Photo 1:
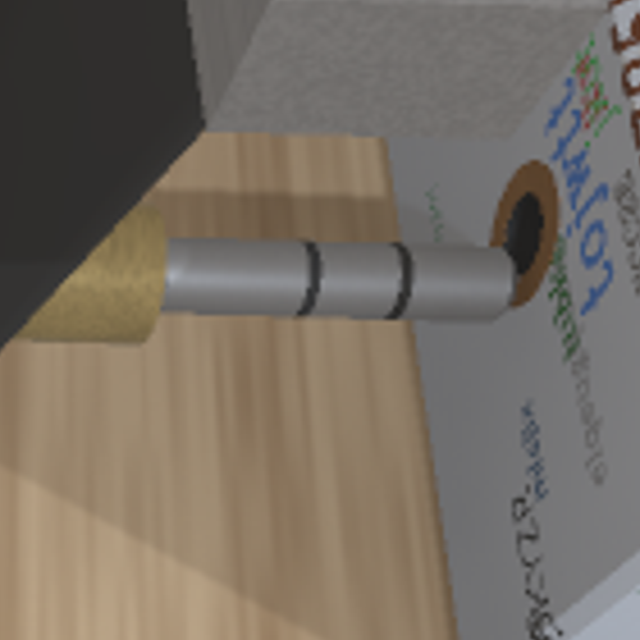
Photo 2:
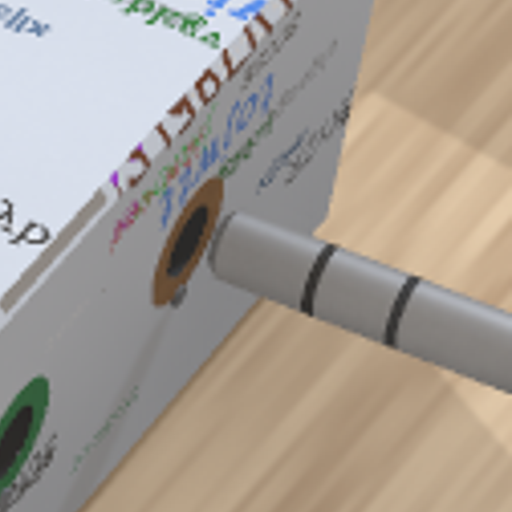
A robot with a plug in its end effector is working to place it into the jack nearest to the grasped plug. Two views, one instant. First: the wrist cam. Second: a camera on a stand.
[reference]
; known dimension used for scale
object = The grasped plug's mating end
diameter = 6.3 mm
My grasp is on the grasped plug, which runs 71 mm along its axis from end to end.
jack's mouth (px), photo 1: (523, 234)
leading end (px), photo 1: (503, 285)
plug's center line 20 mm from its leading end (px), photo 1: (263, 278)
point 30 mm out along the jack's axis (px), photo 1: (157, 219)
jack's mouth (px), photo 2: (187, 241)
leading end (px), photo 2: (219, 240)
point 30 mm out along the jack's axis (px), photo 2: (510, 396)
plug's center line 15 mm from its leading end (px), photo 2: (383, 304)
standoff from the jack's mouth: 1.3 mm
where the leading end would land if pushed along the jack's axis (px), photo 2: (205, 233)
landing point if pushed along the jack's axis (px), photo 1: (519, 285)
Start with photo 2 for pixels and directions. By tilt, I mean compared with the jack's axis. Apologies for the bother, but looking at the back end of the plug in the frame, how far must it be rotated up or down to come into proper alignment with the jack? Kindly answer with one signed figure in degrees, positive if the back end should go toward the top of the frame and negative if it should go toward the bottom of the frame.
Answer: -4°
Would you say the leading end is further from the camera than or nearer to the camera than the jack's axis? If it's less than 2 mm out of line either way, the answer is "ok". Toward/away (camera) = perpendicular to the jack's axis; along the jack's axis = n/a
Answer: further
